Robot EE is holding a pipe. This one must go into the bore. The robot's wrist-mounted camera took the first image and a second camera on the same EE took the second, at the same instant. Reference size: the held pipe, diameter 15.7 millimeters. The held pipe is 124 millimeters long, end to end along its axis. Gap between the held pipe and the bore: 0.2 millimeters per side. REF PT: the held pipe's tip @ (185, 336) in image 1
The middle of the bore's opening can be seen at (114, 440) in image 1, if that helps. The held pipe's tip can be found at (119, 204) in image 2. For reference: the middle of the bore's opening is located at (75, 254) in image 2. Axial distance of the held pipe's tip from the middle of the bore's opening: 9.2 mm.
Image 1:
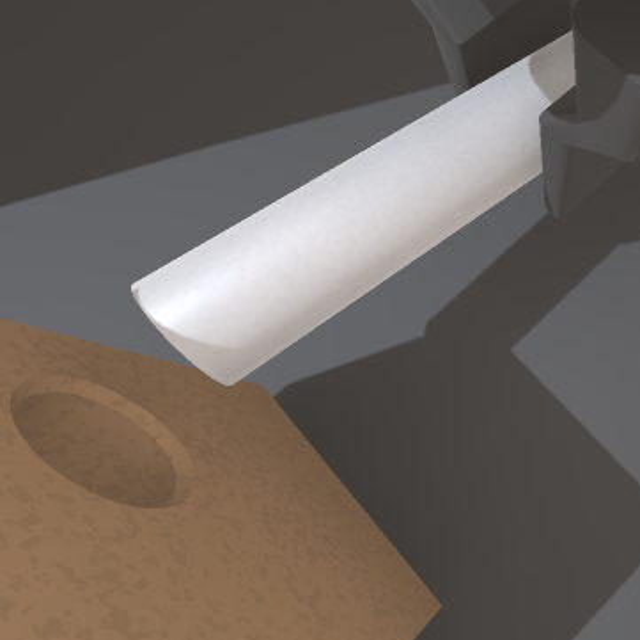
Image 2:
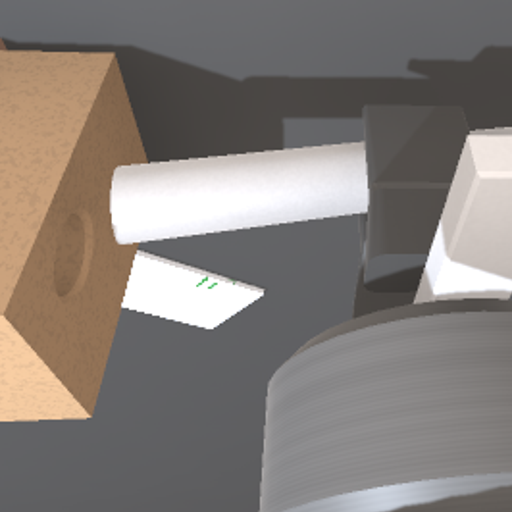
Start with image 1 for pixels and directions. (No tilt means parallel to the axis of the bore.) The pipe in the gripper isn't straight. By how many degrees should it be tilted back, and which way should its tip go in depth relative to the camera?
7°, tip away from the camera
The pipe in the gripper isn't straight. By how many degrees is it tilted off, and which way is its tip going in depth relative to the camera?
7°, tip toward the camera
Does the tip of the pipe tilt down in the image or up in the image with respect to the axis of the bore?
Up
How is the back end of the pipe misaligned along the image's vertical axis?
Tilted down
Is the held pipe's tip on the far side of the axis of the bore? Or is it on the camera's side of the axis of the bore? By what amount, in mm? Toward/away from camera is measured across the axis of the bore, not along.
Far side, 10 mm
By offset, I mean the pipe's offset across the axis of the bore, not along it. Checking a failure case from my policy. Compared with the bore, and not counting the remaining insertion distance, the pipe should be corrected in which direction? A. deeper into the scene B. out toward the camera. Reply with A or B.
B
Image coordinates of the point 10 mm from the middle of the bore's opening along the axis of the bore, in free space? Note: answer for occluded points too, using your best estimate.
(196, 374)
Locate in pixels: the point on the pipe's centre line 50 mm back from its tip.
(499, 138)
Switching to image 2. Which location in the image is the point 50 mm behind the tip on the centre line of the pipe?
(358, 177)
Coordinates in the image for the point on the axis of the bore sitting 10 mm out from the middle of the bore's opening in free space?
(125, 253)
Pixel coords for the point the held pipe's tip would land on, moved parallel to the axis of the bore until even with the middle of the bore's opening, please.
(72, 205)
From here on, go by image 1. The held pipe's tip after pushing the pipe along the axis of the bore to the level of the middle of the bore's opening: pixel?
(120, 388)
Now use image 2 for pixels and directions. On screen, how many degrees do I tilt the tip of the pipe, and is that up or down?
7°, up
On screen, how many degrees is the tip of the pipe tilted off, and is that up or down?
7°, down
